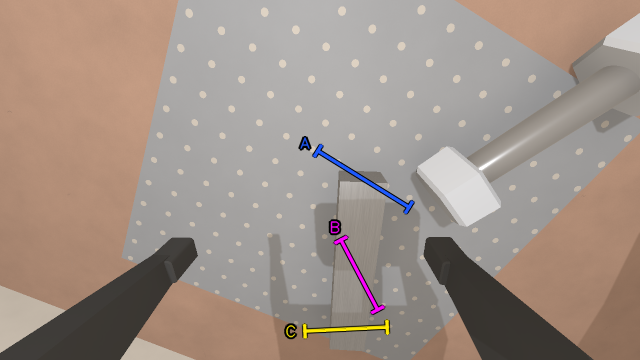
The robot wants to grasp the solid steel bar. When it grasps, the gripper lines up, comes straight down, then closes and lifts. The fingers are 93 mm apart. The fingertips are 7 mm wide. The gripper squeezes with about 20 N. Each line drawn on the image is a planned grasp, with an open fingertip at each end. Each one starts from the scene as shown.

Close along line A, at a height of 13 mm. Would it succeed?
No

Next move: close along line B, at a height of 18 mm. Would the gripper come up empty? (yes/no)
yes
